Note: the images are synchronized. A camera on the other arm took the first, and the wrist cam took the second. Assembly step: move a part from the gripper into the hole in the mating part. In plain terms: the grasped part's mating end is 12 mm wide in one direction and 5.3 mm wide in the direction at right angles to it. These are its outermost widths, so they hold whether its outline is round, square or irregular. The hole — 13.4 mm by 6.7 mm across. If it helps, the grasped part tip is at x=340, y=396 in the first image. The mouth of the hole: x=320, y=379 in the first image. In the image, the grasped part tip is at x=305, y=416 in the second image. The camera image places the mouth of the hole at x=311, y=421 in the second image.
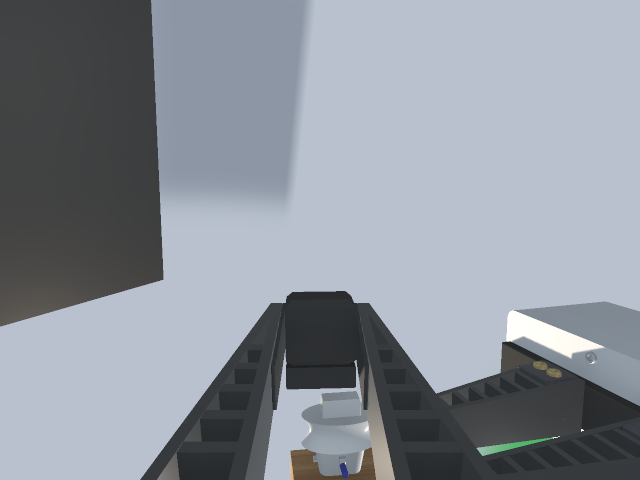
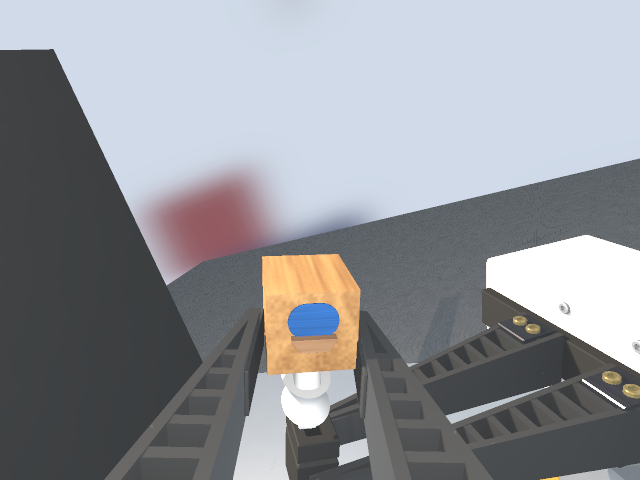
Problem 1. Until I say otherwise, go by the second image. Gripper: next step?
Twist the part 6° counterclockwise, as seen from its rear end. Shift the part 2.2 mm right and 7.2 mm away from the camera. Then push it straight in.

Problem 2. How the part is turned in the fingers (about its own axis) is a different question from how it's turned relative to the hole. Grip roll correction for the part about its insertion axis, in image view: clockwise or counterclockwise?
clockwise

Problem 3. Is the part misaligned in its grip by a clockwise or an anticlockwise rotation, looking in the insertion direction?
Anticlockwise

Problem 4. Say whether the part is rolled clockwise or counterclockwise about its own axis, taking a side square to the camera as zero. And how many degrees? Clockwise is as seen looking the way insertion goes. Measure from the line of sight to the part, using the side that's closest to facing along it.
counterclockwise, 7°
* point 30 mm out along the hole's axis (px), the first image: x=320, y=470
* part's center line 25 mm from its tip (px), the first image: x=339, y=468
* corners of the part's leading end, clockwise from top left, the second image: x=295, y=405, x=310, y=404, x=315, y=427, x=299, y=429
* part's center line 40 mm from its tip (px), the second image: x=306, y=296
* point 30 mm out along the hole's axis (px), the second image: x=314, y=339
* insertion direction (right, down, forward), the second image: [-0.03, 0.96, 0.28]
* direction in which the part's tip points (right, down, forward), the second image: [-0.02, 0.96, 0.27]
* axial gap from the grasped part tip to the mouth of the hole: 7.5 mm
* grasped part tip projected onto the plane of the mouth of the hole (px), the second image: x=304, y=436
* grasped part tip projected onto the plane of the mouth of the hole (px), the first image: x=340, y=373
